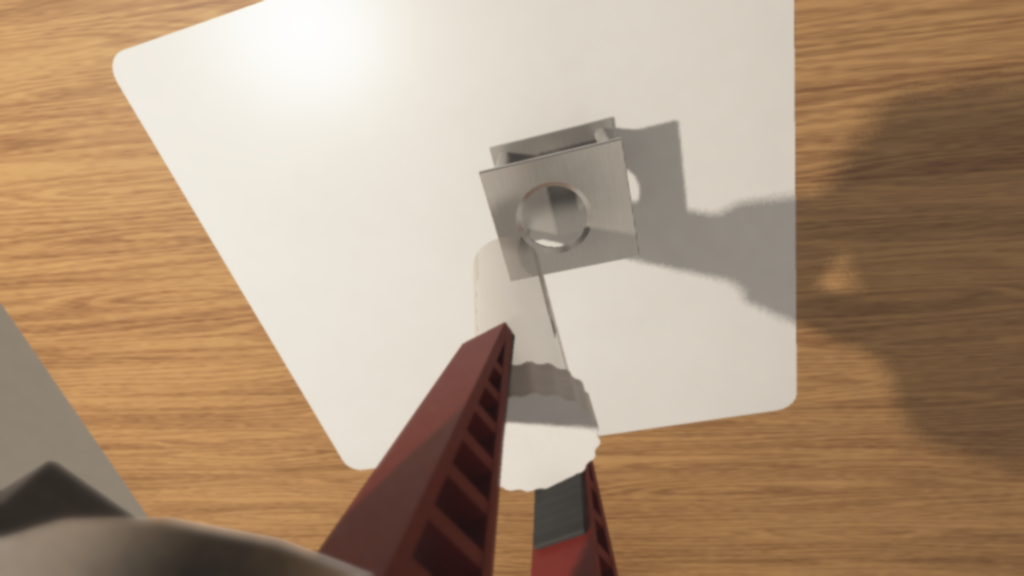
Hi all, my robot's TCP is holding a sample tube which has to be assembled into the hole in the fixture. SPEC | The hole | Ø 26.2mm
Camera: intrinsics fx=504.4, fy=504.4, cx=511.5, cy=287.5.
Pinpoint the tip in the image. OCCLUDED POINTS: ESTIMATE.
[506, 267]
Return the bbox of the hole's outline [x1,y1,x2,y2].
[521, 187, 587, 249]
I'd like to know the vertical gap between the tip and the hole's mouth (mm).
20.7 mm
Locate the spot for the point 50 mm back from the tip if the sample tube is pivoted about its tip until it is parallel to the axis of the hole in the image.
[492, 346]
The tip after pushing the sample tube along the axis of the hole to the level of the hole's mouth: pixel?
[510, 244]
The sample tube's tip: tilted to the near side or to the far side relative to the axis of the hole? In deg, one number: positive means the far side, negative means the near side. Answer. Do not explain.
-1.1
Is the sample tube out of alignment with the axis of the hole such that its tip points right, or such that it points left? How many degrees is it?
left, 8.3°
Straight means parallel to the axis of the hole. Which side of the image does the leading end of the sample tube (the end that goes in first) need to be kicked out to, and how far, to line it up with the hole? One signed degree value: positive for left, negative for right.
-8.3°
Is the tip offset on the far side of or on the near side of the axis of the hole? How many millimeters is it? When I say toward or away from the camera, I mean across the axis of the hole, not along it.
far side, 12.4 mm
